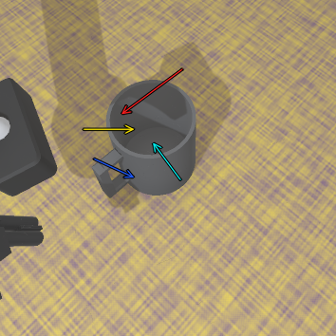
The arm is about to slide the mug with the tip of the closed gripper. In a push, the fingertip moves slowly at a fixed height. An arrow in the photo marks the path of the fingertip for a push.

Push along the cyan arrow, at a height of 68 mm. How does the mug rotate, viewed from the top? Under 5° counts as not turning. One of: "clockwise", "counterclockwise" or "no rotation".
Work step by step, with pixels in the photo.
The push goes from [180, 179] to [153, 143].
In the photo, it goes mostly up.
The center of mass is at [150, 147]. Projected to the push's height, it's at [148, 135].
The push's line passes through the center of mass.
Pushing up, through the center of mass, slides it with almost no turn.
Answer: no rotation
